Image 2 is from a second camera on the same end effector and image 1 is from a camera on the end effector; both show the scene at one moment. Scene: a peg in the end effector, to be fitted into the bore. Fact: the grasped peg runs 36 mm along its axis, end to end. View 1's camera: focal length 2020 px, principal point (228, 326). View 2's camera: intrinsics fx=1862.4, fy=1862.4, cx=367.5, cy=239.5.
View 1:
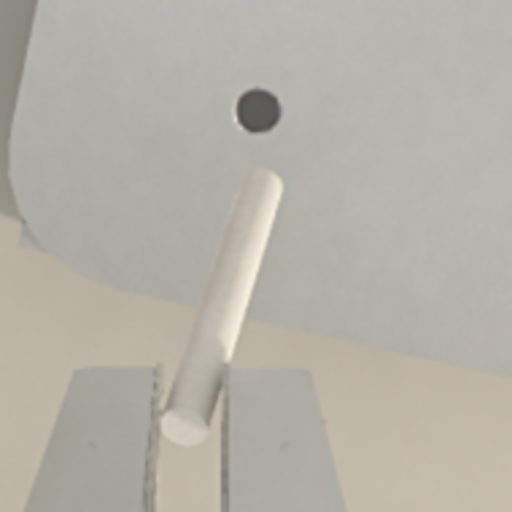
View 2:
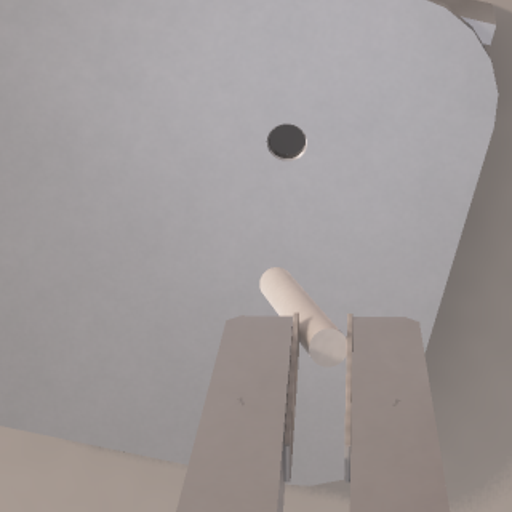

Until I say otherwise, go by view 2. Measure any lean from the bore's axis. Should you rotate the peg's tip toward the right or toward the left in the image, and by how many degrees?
Toward the right, 9.4°
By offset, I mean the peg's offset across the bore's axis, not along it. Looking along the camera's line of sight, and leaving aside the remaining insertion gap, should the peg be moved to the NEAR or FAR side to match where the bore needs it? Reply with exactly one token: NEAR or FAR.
NEAR
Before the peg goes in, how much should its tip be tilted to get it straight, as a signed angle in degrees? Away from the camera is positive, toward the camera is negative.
-18.4°
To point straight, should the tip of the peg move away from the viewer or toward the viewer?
toward
